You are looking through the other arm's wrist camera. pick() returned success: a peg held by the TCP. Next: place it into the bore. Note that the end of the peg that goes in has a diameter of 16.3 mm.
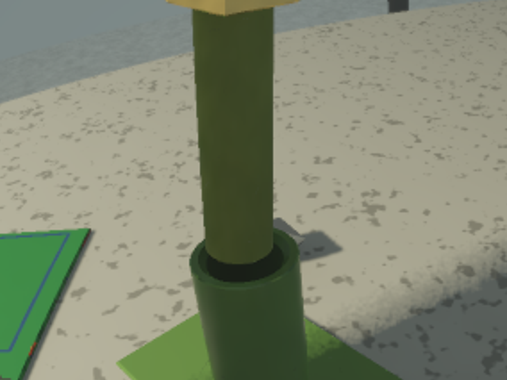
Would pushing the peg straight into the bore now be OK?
Not yet. Tilt the peg's top 5° to the left, pivoting on its tip. Move the peg 1 mm nearer to the camera. Then push it straight in.
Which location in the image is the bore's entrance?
(243, 254)
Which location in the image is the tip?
(239, 248)
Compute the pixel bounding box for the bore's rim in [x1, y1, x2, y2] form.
[204, 232, 283, 278]
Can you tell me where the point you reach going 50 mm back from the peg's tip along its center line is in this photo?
(233, 45)
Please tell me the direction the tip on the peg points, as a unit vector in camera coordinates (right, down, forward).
[-0.03, 0.81, 0.59]
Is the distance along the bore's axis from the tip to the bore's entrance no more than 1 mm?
Yes
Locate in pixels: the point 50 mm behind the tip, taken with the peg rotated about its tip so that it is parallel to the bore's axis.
(213, 46)
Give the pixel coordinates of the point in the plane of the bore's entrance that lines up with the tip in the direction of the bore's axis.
(239, 250)
